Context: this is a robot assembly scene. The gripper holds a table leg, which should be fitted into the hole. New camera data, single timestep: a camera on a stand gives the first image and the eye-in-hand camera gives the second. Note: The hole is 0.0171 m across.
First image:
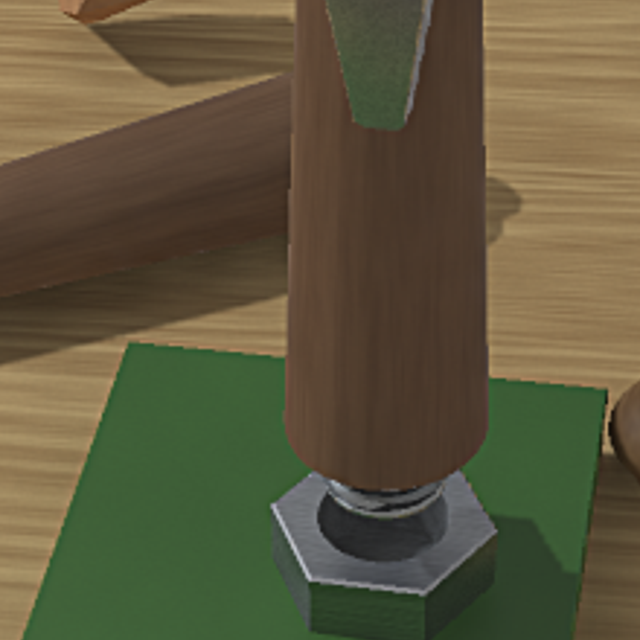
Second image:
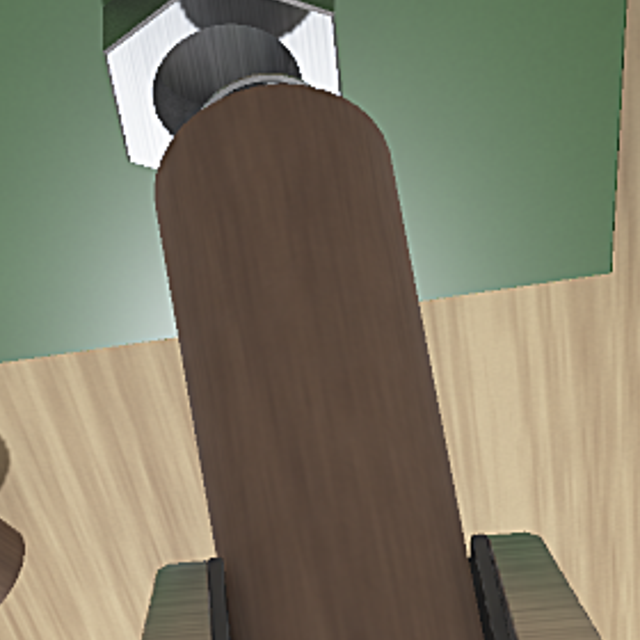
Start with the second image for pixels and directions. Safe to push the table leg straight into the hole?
No. Shift the table leg 3.4 mm to the left and 0.9 mm away from the viewer. Then slide it straight in.
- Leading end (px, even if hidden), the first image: (385, 477)
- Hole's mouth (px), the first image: (383, 515)
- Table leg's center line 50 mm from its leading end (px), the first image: (387, 150)
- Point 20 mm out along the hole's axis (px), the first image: (385, 398)
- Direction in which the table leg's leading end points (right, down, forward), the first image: [0.07, 0.64, 0.76]
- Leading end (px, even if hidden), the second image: (263, 132)
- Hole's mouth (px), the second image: (227, 92)
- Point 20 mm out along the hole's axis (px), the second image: (238, 198)
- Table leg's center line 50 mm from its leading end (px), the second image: (324, 465)
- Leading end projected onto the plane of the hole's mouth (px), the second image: (256, 81)
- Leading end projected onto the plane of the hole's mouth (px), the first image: (384, 534)
